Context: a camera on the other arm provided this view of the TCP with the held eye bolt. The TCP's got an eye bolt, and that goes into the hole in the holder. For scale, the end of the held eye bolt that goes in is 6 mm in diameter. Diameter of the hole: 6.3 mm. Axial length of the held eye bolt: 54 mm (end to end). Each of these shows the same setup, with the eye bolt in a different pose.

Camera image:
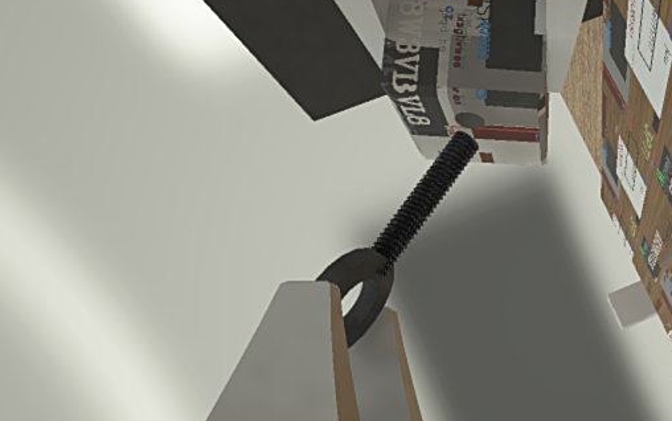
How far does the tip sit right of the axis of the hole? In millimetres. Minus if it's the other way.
-0.1

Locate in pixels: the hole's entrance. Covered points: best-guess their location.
[469, 120]

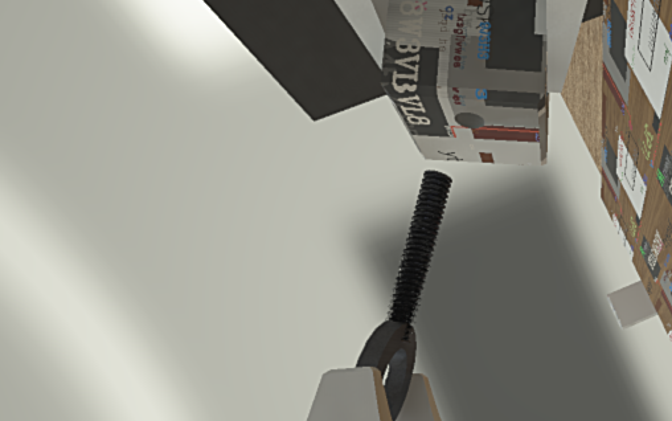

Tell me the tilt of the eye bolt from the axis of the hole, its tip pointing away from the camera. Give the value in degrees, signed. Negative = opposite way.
-4

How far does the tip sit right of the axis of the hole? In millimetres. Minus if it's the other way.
-5.4

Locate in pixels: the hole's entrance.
[469, 120]

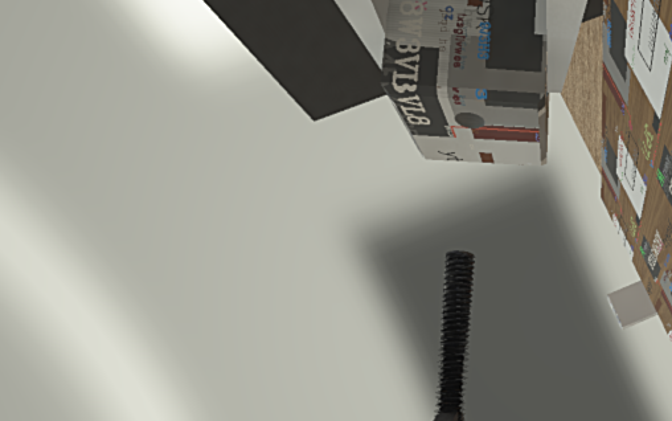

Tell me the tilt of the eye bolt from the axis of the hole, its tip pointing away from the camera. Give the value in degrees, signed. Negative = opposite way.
0

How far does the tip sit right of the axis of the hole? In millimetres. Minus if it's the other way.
0.0

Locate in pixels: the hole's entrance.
[469, 120]

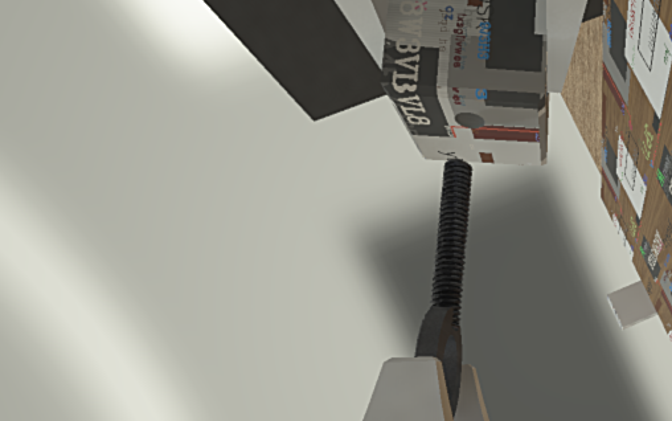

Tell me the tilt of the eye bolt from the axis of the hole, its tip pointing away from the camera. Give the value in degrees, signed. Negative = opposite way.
6

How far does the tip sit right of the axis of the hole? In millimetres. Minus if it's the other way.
-1.6

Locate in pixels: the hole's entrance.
[469, 120]

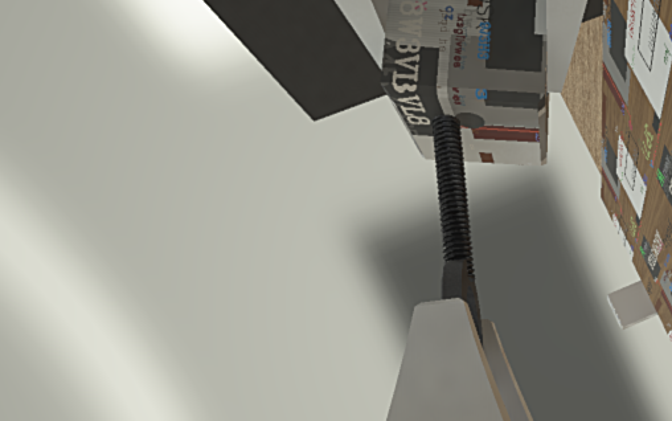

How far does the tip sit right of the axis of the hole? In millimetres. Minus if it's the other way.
-4.8

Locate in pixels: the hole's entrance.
[469, 120]

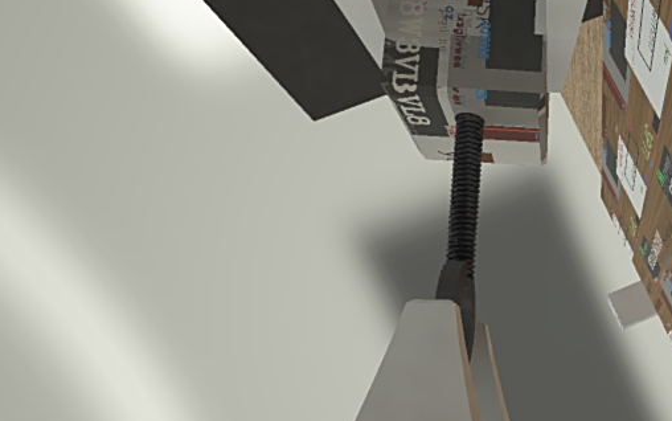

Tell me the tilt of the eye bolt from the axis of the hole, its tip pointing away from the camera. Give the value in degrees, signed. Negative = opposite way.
0

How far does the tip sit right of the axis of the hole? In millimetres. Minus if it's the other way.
0.1

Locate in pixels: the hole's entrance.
[469, 120]

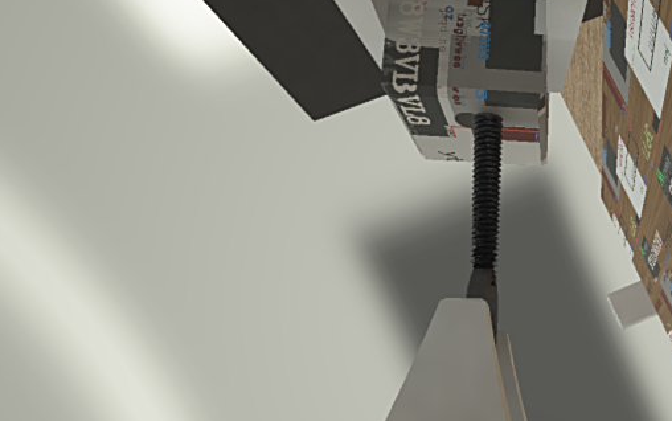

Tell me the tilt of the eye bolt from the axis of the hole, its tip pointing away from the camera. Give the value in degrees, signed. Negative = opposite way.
-11

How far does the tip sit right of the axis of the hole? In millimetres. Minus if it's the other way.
3.8

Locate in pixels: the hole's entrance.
[469, 120]

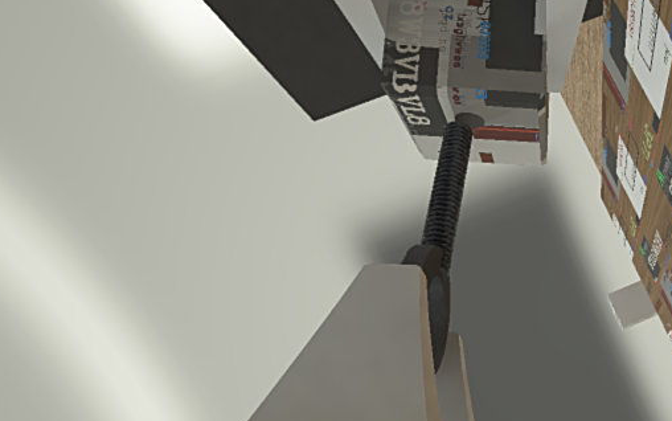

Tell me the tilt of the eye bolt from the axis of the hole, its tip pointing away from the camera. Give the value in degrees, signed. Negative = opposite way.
16

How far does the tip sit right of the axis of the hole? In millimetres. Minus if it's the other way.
-2.0

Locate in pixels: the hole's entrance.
[469, 120]
